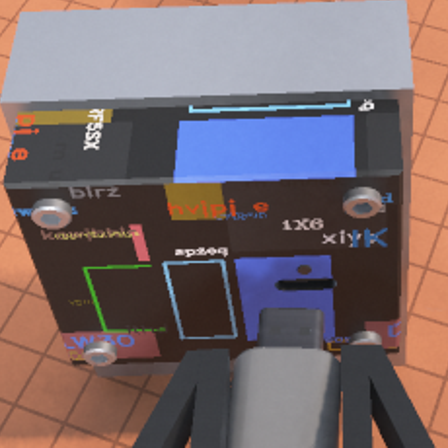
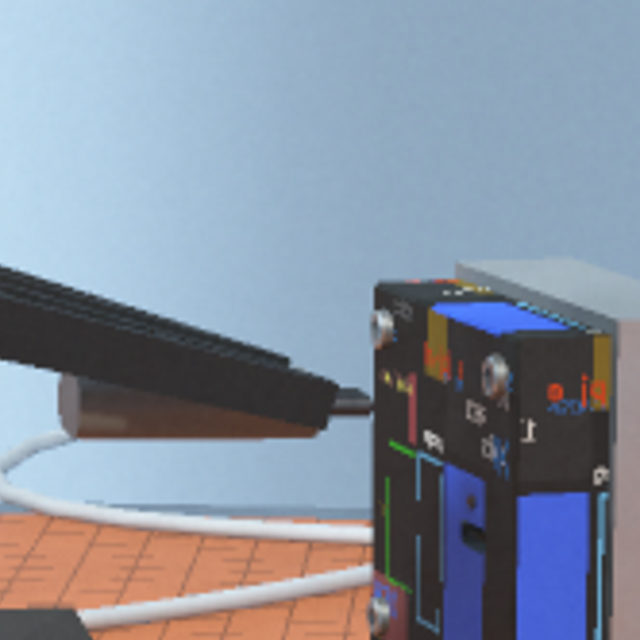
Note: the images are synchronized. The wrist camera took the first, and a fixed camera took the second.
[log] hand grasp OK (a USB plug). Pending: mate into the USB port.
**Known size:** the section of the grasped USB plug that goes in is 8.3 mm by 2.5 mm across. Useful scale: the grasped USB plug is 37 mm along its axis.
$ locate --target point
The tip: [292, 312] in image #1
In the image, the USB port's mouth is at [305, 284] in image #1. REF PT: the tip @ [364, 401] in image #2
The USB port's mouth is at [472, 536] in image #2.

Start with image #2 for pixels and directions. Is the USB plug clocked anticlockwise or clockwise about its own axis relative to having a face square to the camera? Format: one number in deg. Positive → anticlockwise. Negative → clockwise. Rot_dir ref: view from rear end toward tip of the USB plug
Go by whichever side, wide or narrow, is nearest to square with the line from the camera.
-10

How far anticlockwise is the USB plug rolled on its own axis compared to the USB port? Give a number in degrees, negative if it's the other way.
-1

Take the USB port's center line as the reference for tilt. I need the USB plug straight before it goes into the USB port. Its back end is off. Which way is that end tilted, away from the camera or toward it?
Away from the camera.

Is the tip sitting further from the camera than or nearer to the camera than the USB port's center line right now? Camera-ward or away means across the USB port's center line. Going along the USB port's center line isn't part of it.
Nearer

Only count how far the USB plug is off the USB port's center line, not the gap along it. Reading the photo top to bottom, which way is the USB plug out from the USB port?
Toward the top

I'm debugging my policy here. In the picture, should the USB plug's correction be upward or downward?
Downward
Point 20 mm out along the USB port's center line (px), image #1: [305, 417]
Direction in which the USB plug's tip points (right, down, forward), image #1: [0.03, -0.68, 0.73]
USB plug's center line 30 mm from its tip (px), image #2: [124, 403]
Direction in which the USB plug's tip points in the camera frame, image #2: [0.94, -0.01, 0.34]
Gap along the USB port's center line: 14.1 mm
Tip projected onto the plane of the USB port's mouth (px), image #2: [472, 396]
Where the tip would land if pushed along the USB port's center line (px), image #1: [293, 217]
